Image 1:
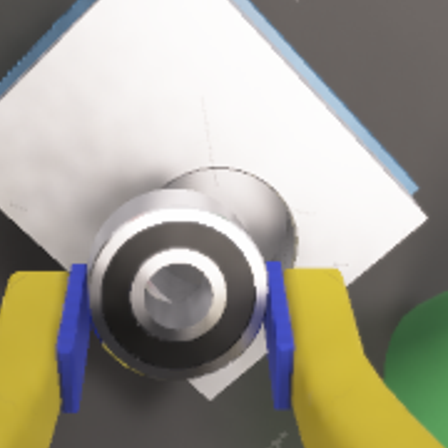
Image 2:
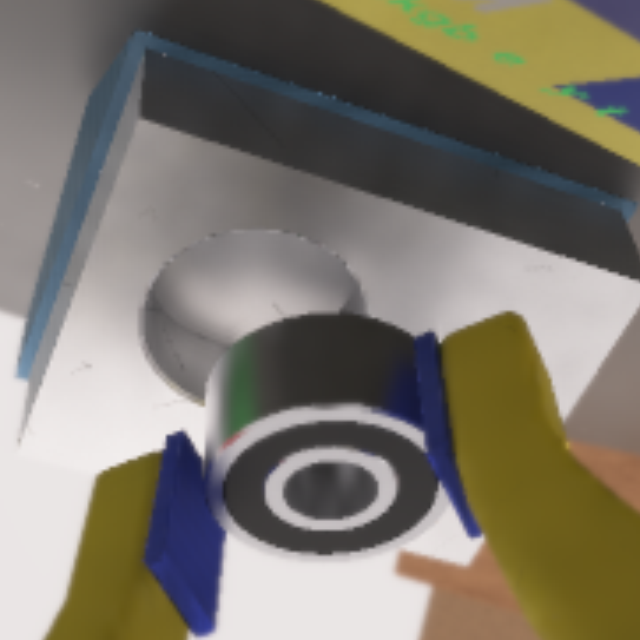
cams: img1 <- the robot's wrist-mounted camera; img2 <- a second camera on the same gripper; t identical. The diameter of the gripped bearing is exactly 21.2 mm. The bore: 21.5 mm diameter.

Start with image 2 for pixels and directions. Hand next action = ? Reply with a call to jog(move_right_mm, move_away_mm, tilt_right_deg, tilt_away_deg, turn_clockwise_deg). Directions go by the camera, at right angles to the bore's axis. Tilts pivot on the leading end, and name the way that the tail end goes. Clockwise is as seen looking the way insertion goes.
jog(-6.0, 1.1, 1, -8, 0)
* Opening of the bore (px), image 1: (216, 245)
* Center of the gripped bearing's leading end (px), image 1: (172, 271)
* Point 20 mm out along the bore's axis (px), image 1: (222, 305)
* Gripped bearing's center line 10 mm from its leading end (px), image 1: (178, 294)
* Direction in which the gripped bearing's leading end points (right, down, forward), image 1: [-0.09, -0.25, 0.96]
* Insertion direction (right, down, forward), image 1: [-0.02, -0.36, 0.93]
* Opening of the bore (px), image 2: (255, 327)
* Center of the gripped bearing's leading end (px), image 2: (325, 397)
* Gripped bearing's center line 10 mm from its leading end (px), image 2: (330, 486)
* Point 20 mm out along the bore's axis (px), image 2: (260, 470)
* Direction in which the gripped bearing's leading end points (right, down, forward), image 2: [-0.05, -0.73, 0.69]
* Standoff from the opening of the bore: 12.4 mm
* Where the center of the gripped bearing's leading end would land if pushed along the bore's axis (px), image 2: (318, 314)
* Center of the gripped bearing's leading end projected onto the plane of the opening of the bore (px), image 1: (173, 236)
